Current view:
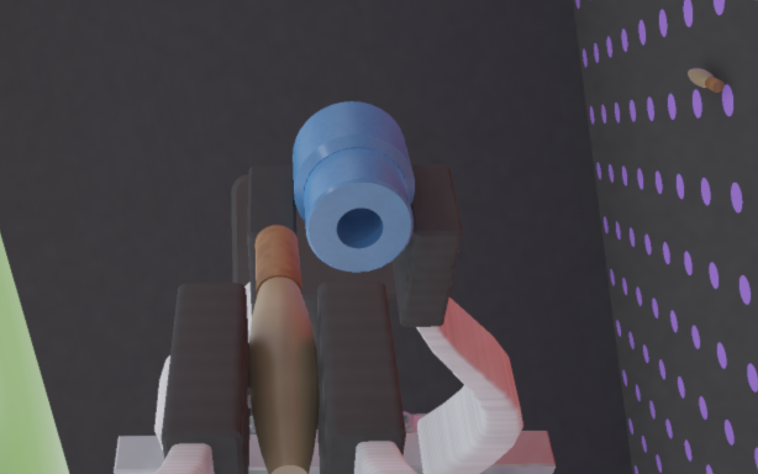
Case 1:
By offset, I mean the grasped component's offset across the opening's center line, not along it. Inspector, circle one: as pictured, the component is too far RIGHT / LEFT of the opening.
Left
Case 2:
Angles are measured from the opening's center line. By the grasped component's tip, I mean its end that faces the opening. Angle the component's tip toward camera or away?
away
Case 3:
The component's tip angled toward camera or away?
toward
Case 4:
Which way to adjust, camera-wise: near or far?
Far.
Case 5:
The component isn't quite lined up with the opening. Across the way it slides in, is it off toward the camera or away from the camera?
toward
